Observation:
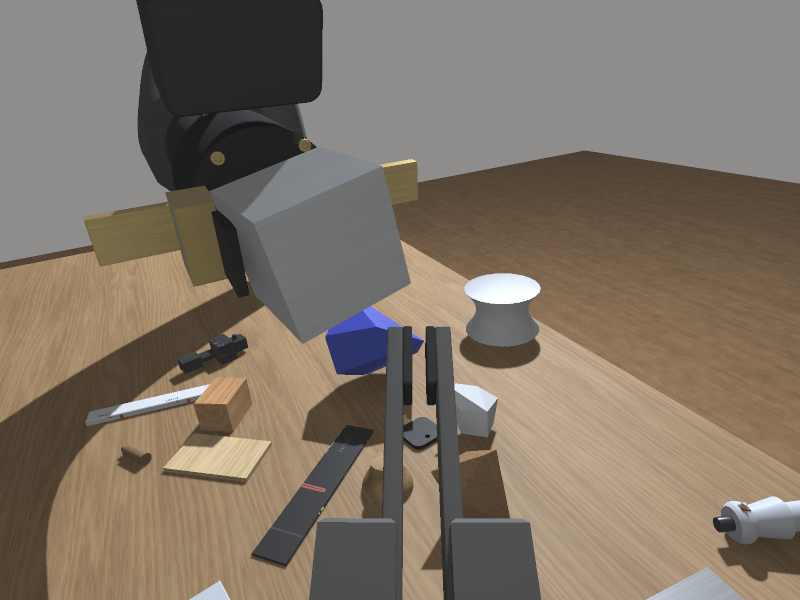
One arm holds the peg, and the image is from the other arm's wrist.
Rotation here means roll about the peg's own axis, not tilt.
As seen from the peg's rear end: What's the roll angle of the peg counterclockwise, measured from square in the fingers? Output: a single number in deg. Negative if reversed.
-11

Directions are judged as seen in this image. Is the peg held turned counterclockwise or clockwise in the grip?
Counterclockwise

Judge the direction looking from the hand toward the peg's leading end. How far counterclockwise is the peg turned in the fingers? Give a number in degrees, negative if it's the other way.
-11

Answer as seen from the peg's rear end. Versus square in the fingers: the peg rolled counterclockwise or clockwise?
Clockwise
